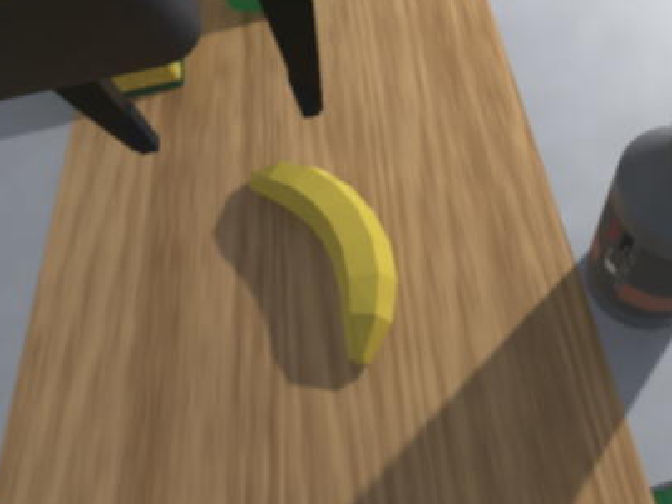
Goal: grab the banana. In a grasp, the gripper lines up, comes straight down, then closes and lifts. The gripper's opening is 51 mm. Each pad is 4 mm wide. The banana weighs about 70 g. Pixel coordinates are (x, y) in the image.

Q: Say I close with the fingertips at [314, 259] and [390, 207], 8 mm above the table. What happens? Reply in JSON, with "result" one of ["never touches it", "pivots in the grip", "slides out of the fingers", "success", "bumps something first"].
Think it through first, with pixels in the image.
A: Way in: clear.
The fingers overlap it by 20 mm from their tips.
Width at the pads: 32 mm
Once gripped, the pads press on it about 5° from head-on.
Weight: about 70 g
Center of mass: [337, 234], 11 mm horizontally from the middle of where it's gripped
The pads can hold that.
Answer: {"result": "success"}
